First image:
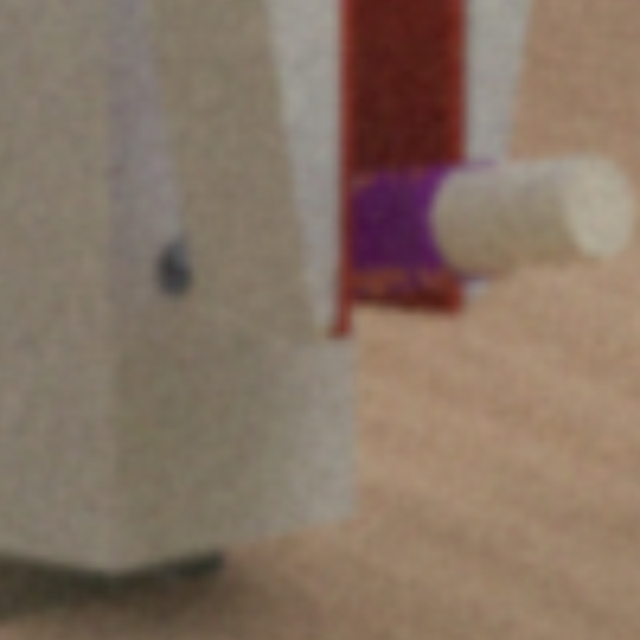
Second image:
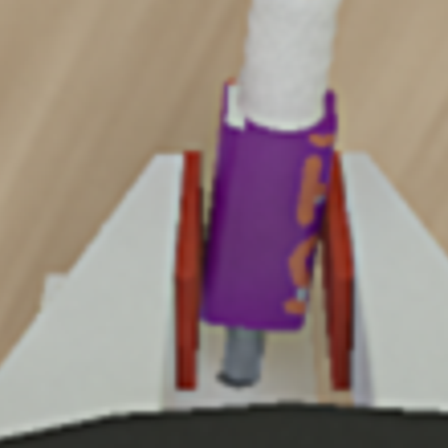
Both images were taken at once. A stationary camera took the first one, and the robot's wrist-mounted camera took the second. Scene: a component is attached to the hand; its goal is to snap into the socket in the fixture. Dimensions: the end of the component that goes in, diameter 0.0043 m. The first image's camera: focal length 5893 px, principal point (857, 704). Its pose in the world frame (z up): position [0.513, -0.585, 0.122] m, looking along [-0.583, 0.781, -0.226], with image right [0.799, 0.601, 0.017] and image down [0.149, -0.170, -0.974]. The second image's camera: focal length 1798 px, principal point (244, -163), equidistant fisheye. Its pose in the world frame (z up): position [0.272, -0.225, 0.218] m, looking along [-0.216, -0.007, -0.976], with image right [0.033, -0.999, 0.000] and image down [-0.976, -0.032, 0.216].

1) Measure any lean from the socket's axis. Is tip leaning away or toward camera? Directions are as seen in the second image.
away

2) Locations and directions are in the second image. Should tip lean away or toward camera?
toward

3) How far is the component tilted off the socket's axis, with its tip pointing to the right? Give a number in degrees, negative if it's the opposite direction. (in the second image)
-6

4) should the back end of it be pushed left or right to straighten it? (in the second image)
left
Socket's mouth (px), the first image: (176, 269)
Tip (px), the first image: (190, 255)
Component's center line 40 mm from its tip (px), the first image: (524, 216)
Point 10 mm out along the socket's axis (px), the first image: (267, 281)
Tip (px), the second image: (241, 368)
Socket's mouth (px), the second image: (238, 376)
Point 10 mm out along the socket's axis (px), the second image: (238, 296)
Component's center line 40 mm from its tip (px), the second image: (288, 53)
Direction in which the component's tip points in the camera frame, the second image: [-0.11, 0.91, 0.40]
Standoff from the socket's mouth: 1.8 mm
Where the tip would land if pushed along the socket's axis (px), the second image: (241, 383)
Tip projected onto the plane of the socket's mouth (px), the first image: (174, 252)

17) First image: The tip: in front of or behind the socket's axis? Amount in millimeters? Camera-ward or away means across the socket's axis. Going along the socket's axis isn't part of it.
In front, 0.6 mm

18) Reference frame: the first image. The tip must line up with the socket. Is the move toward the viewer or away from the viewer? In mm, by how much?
Away, 0.6 mm
